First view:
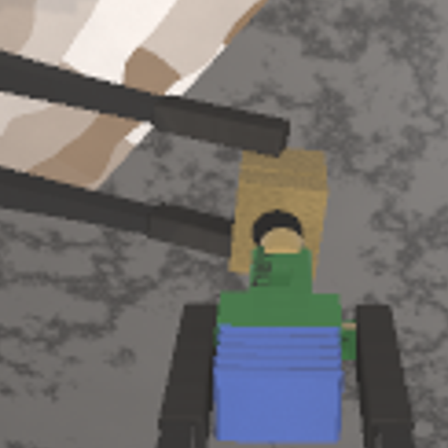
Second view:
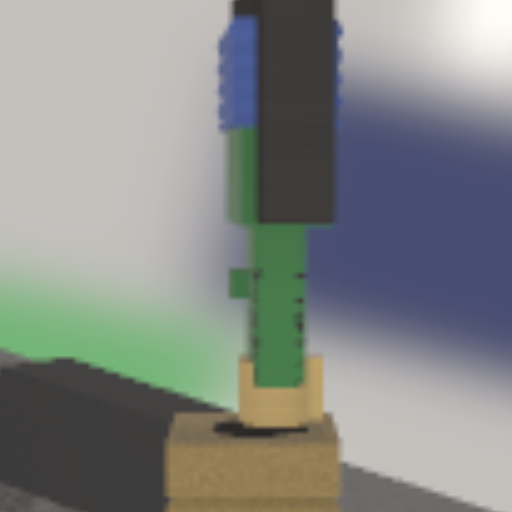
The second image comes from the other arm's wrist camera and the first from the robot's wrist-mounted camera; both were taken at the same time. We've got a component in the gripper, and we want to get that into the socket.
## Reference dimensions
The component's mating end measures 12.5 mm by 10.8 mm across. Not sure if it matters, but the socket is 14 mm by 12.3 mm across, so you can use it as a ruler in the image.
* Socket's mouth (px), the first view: [277, 232]
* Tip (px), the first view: [281, 246]
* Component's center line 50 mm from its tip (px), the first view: [278, 385]
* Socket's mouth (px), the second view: [253, 427]
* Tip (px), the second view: [274, 420]
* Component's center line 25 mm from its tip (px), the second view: [275, 252]
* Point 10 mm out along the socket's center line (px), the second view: [253, 361]
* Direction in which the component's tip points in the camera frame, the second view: [0.00, 0.99, 0.13]
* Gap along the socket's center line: 0.9 mm
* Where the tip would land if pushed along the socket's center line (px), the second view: [274, 425]
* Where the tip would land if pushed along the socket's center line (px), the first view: [281, 245]
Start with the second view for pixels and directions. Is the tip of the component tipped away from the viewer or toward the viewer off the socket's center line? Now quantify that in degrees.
0°
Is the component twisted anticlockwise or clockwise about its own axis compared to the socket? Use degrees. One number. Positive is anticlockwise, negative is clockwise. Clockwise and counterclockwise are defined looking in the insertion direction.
6
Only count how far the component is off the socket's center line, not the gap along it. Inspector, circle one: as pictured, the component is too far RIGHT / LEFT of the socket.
Right
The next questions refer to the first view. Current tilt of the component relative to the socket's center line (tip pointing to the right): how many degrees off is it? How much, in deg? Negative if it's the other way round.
0
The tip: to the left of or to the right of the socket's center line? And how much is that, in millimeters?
Right, 1.2 mm
